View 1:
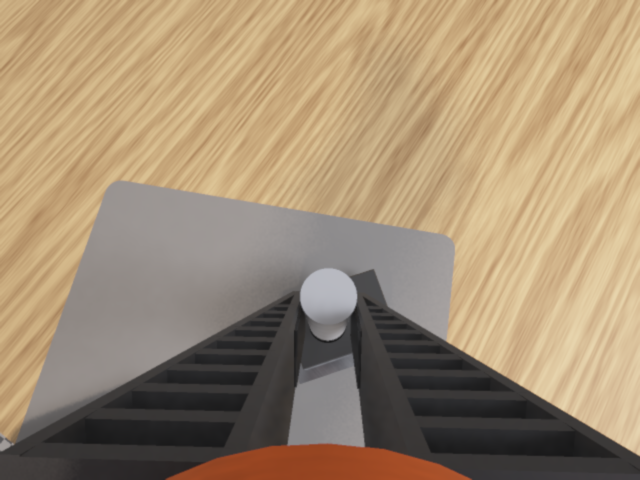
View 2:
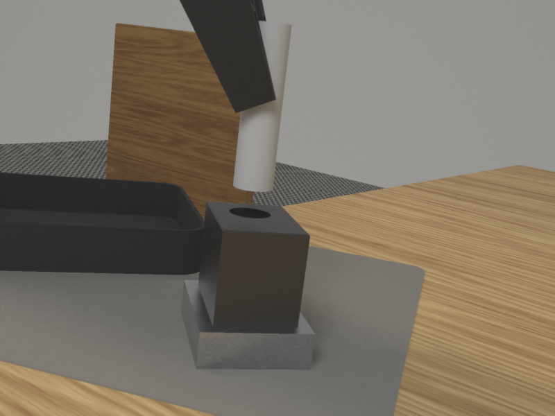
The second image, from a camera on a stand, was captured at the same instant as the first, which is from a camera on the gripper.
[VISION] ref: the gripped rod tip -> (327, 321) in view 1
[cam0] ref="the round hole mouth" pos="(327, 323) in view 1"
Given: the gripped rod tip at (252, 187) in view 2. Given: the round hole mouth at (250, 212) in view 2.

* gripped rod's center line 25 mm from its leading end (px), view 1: (327, 314)
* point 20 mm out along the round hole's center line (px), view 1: (327, 318)
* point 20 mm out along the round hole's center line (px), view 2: (255, 168)
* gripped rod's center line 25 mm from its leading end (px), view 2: (259, 131)
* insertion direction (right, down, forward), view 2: [-0.12, 0.97, 0.23]
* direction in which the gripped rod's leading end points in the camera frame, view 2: [-0.12, 0.97, 0.23]
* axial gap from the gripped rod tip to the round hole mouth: 11.7 mm
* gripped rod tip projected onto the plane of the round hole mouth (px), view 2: (249, 212)
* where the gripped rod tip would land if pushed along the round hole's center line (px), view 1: (327, 323)
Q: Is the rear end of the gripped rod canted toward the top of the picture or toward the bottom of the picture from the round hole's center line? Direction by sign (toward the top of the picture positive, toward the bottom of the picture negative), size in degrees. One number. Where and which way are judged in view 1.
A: 0
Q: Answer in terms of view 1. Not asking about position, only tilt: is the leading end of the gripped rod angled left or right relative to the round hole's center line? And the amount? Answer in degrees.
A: 0°
